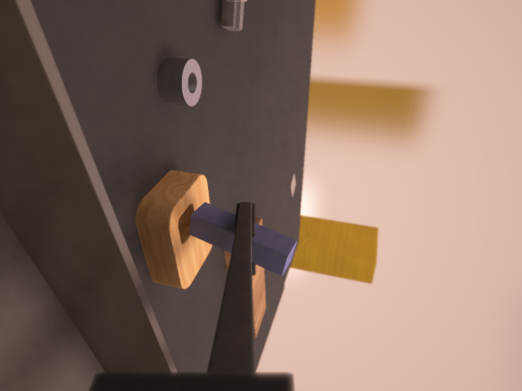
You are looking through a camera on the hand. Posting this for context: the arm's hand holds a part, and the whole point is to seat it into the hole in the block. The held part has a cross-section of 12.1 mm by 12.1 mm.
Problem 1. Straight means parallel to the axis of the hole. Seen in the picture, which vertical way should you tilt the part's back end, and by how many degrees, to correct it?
Up, 13°

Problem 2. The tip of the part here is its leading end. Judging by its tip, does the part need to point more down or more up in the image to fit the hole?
down

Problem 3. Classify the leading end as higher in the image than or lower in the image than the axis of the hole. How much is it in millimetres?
3.2 mm higher

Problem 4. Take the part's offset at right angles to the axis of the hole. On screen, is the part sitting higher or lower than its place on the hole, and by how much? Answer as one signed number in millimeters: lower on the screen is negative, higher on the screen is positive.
+3.2 mm

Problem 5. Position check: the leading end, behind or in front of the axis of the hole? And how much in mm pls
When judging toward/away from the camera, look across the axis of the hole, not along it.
1.8 mm behind

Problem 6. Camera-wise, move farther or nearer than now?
Nearer
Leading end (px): [197, 218]
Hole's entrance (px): [187, 224]
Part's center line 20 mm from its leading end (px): [238, 236]
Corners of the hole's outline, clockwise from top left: [192, 202], [196, 226], [182, 246], [177, 221]
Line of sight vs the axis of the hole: 66 deg
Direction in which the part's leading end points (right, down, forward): [-0.90, -0.36, 0.24]
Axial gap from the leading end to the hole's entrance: 3.4 mm
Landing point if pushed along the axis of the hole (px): [190, 217]
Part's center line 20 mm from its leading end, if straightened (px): [241, 226]
